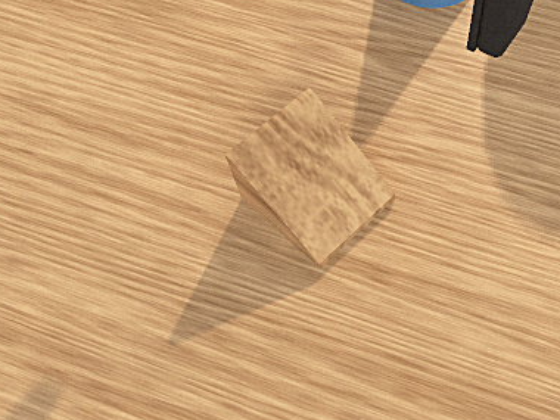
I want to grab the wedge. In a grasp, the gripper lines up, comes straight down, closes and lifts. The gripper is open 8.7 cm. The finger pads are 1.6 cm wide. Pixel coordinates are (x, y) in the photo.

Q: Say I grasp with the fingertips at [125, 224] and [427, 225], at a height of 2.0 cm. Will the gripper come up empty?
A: Yes.
